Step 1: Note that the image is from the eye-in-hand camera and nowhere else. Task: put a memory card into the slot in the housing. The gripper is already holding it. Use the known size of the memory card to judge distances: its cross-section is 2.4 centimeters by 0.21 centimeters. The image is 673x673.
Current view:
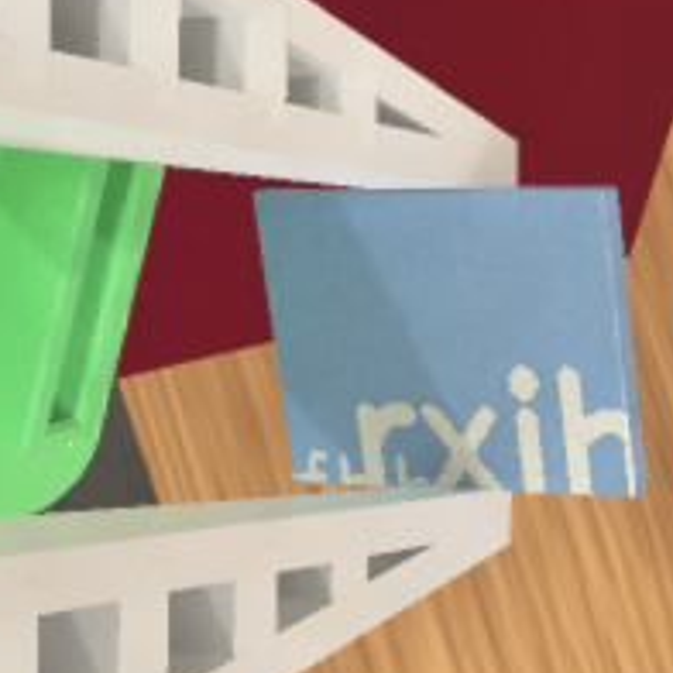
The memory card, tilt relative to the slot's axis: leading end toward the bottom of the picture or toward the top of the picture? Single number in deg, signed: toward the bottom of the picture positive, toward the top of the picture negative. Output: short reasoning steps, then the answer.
Leading end at (281, 336)
30 mm back along its center line: (603, 343)
If it were straight, that would be at (596, 491)
The difference has a component of 132.4 px toward the top of the picture
At about 12.93 px/mm, that's 132.4 / 12.93 = 10.2 mm
Its back end leans asin(10.2 / 30) = 20° that way, so its leading end points toward the bottom of the picture
Answer: 20
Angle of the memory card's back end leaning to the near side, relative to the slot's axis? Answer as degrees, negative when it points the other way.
14
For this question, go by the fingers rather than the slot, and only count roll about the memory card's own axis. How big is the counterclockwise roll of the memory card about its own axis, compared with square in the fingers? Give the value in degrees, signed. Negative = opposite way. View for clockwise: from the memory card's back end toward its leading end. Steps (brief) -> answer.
Across its leading end, its midline runs from (260, 190) to (302, 478)
Square in the fingers, that would run from (284, 189) to (279, 483)
So it's rolled about 12° counterclockwise
Answer: 12
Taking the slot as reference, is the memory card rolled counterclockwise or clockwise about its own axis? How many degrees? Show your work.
Across its leading end, its midline runs from (260, 190) to (302, 478)
Matched to the slot, that would run from (264, 189) to (298, 479)
So it's rolled about 2° counterclockwise
Answer: counterclockwise, 2 degrees
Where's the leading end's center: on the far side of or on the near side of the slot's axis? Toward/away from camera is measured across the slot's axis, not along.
far side
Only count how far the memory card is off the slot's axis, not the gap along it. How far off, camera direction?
5.1 mm too far from the camera.
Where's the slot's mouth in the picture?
(99, 287)
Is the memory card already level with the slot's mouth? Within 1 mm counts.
no
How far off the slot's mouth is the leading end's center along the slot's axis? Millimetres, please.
12.4 mm
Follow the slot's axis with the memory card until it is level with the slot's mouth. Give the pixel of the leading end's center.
(156, 275)
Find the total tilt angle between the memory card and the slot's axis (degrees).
24 degrees
